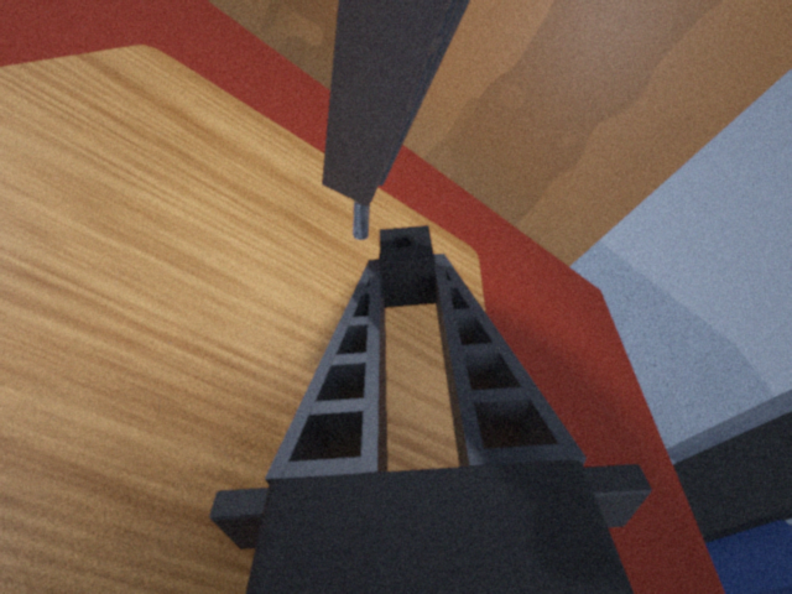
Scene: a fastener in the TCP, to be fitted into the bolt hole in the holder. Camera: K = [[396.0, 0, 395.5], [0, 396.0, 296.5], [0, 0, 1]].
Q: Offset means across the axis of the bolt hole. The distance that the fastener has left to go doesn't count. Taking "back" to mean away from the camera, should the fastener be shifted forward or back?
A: forward

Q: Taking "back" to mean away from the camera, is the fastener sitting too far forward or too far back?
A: too far back

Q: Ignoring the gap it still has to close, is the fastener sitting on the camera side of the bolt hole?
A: No

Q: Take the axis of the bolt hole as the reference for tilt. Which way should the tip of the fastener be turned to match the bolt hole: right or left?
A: Right

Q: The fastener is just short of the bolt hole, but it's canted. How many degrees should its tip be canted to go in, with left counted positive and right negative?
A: -10°

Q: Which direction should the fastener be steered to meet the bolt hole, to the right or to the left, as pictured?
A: It should be steered to the right.

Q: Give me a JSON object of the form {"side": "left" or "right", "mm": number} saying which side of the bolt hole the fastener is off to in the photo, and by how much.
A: {"side": "left", "mm": 14.9}
